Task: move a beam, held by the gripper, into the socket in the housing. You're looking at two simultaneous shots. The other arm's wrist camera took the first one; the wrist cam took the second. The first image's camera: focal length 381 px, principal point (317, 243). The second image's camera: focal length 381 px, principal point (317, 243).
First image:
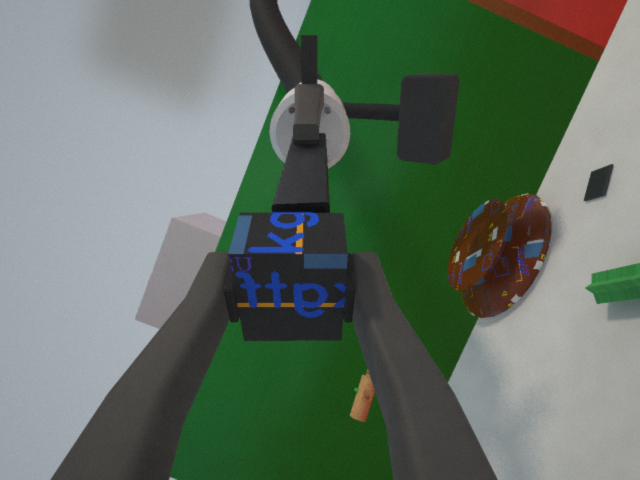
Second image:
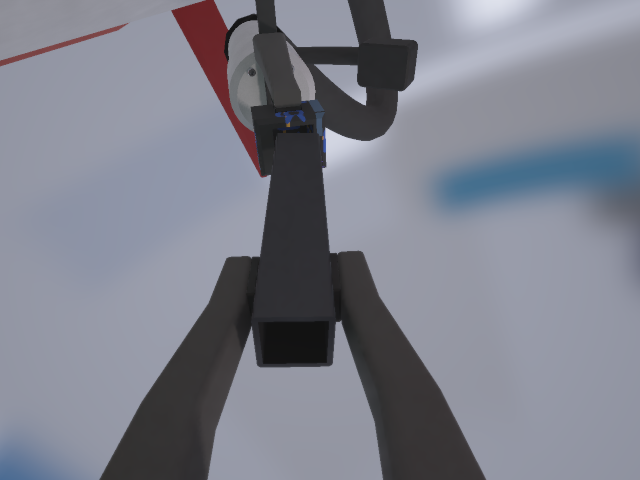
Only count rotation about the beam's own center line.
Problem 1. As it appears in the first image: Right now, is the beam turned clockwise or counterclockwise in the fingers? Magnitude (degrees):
3.1° counterclockwise
